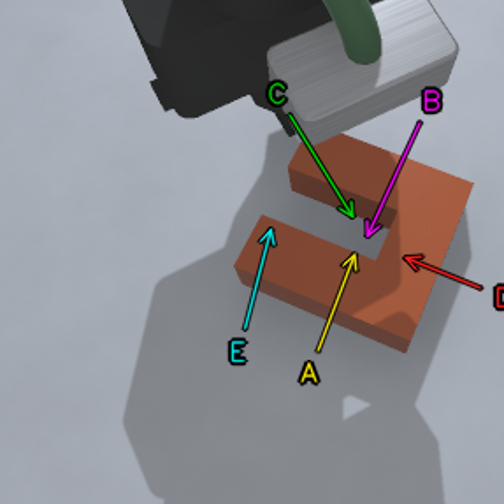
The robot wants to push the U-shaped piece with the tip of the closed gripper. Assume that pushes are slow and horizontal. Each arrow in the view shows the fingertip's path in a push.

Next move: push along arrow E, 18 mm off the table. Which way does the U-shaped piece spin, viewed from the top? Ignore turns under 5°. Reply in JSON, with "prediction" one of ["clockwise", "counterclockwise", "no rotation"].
{"prediction": "clockwise"}
